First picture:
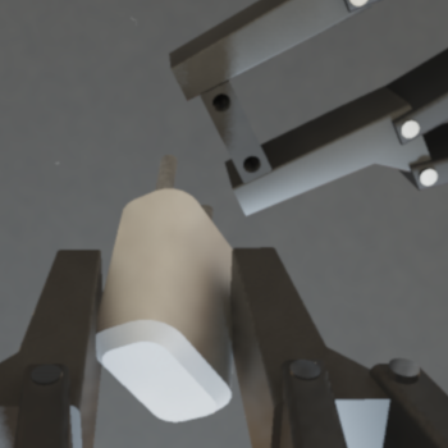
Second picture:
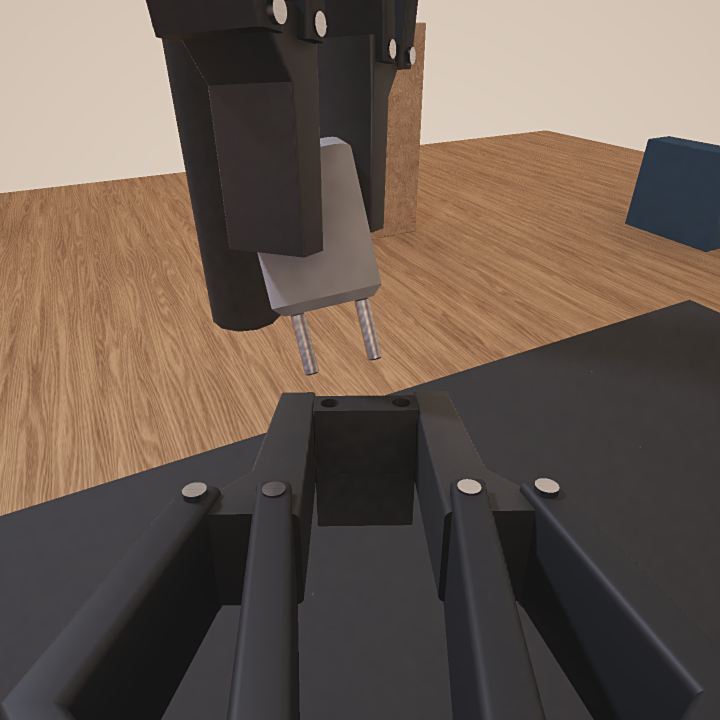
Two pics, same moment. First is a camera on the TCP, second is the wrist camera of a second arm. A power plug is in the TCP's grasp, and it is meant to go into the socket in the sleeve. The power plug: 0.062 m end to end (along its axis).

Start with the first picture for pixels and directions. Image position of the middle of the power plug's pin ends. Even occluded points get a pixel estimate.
(188, 185)
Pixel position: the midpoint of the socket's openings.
(237, 134)
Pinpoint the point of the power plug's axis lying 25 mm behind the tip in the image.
(178, 251)
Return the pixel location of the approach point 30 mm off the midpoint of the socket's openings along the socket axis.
(254, 172)
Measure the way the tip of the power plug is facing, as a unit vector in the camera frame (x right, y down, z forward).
[0.11, -0.65, 0.75]
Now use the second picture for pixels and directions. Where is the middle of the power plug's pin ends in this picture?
(343, 366)
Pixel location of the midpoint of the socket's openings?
(365, 402)
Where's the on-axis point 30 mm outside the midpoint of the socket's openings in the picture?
(366, 293)
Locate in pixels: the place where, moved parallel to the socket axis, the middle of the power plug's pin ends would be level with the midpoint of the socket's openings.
(343, 374)
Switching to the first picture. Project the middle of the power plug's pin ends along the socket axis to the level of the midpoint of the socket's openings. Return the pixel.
(187, 181)
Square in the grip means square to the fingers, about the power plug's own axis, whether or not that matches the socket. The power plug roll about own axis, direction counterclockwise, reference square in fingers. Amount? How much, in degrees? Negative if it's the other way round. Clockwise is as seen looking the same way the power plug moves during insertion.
32.5
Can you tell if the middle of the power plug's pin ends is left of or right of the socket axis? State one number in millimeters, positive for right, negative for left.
-16.3
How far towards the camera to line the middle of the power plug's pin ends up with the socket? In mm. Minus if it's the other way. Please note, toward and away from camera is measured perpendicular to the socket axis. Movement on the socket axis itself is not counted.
9.0
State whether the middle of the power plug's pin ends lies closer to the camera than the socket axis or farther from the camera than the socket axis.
Farther
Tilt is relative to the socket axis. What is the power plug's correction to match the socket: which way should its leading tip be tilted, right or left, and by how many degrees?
Left, 13.1 degrees
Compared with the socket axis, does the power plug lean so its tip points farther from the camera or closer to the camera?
Closer
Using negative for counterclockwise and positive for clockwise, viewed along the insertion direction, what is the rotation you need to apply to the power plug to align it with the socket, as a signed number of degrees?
+3.9°
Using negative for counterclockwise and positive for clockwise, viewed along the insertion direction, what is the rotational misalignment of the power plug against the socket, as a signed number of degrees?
-3.9°
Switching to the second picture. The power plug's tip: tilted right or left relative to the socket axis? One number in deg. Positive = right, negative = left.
12.9
